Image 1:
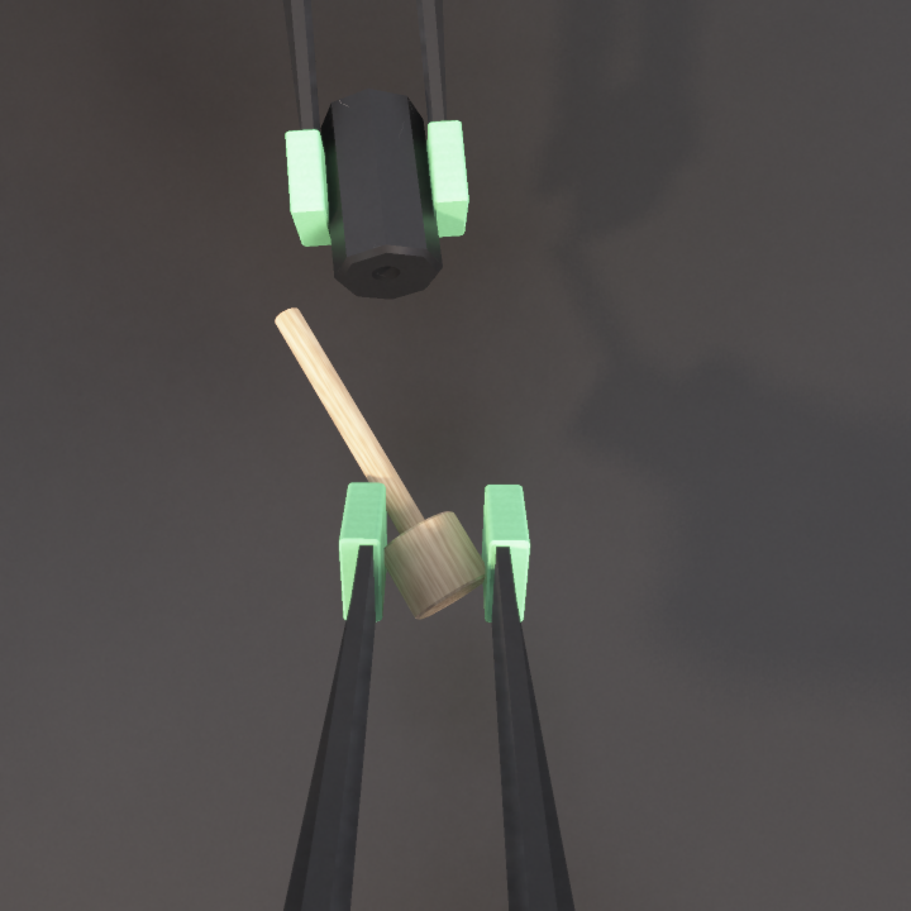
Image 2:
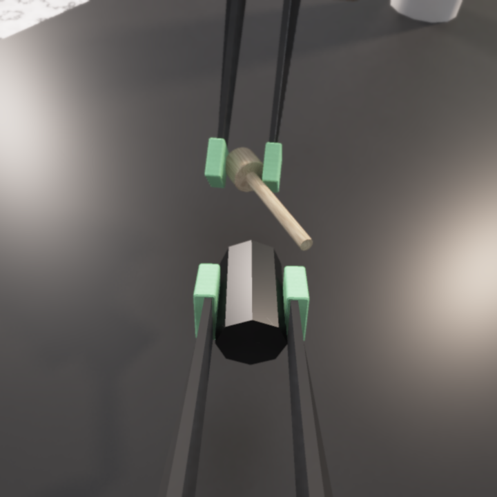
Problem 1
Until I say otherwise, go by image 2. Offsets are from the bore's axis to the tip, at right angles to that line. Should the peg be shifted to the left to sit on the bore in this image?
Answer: Yes

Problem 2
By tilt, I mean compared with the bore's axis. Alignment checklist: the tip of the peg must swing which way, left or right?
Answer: left

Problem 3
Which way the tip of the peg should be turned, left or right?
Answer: It should be turned to the left.

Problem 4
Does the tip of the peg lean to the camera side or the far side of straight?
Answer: It leans to the far side, by 2.9°.

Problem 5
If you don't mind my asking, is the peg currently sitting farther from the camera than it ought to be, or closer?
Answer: farther
